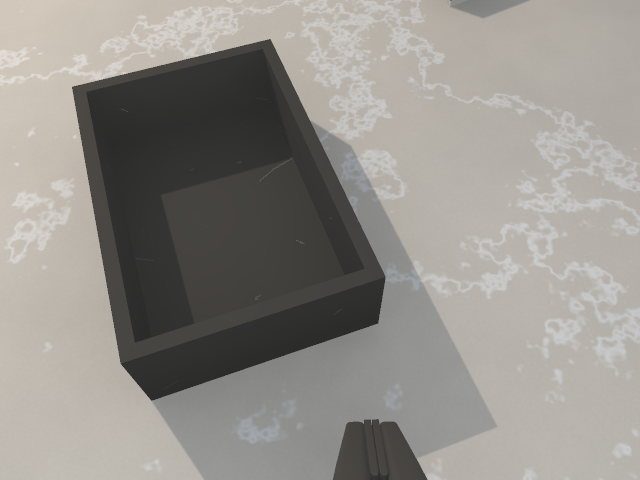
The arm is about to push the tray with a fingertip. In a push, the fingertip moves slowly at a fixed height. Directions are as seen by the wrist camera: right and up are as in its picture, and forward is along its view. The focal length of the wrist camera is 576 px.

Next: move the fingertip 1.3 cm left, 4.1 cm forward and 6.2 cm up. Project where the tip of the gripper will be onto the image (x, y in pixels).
(316, 202)

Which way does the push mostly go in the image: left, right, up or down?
up

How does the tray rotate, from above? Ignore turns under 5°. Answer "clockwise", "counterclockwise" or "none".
counterclockwise

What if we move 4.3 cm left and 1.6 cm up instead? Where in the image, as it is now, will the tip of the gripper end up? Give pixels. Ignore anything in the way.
(192, 386)

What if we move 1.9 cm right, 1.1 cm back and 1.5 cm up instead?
(462, 401)

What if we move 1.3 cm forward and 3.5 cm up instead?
(366, 301)
